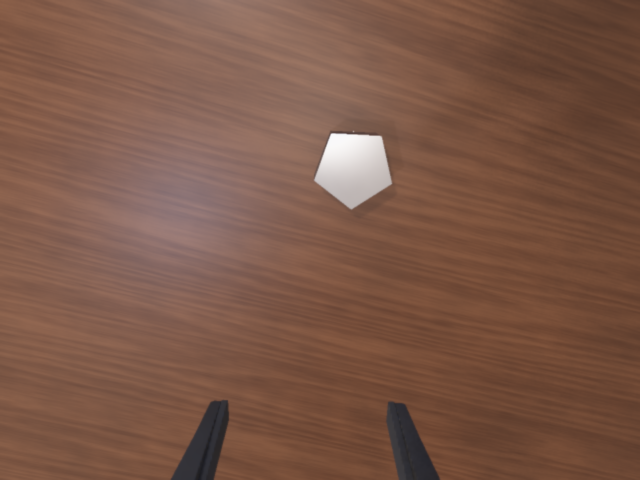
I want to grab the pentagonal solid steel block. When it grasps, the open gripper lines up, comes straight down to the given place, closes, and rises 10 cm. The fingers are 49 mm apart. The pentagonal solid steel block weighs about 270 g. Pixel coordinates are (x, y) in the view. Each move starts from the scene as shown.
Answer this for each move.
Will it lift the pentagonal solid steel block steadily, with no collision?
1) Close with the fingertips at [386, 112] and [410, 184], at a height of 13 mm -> No
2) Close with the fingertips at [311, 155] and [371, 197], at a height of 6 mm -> Yes
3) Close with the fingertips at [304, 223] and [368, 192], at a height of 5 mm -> No
